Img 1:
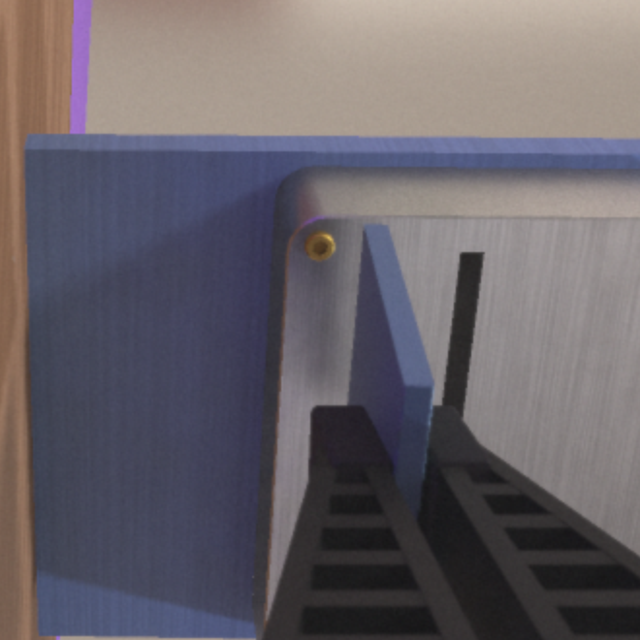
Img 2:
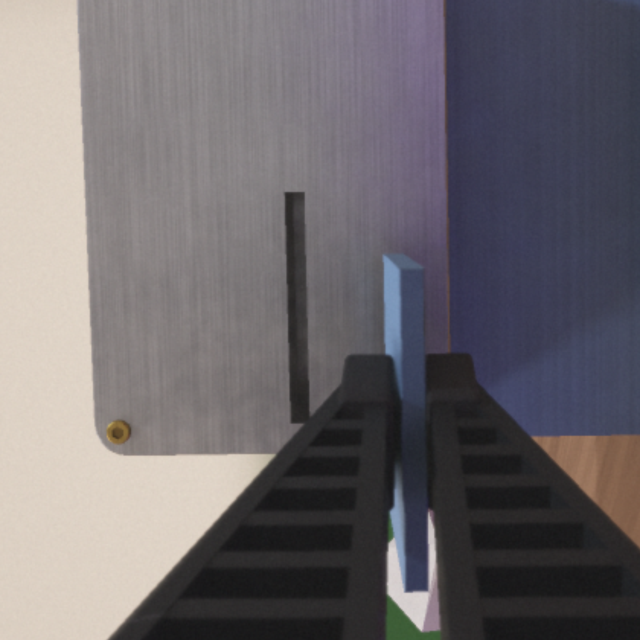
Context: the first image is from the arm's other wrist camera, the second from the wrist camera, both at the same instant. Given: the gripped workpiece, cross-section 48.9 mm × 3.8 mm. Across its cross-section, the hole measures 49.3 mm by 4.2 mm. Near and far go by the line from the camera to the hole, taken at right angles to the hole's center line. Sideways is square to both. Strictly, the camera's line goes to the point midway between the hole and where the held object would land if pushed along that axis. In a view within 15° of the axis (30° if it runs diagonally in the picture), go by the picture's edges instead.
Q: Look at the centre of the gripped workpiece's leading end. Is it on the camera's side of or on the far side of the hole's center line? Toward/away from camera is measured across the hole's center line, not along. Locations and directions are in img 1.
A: Camera's side
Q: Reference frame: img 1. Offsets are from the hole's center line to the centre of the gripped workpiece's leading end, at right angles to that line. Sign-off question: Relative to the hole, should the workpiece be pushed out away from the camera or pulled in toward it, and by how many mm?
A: Out away from the camera, 19.2 mm
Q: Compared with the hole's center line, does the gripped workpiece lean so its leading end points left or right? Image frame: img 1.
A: Right
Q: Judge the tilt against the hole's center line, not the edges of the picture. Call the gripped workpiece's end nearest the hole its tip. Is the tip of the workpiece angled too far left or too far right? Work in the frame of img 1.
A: Too far right
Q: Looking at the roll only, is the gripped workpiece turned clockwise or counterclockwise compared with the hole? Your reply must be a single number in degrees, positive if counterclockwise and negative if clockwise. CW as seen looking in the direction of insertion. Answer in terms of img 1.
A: 0
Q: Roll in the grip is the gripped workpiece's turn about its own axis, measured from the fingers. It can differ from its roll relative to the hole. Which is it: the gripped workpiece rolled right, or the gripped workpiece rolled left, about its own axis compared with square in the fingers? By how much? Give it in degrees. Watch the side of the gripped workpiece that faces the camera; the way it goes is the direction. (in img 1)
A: 0°
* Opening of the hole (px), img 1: (456, 375)
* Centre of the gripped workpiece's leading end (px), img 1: (363, 357)
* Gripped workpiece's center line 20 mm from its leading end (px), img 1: (376, 422)
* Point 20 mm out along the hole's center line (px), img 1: (482, 434)
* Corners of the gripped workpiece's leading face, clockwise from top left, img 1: (363, 223), (387, 224), (362, 478), (340, 477)
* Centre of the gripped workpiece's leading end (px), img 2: (395, 377)
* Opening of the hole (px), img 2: (297, 308)
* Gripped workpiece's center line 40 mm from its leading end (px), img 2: (409, 419)
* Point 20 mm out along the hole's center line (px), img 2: (288, 320)
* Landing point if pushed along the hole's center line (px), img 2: (394, 364)
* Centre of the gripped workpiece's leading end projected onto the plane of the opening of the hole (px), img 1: (349, 314)
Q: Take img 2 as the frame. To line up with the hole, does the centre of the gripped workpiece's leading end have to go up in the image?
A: Yes
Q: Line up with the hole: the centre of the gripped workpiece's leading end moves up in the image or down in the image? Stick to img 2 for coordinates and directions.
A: Up
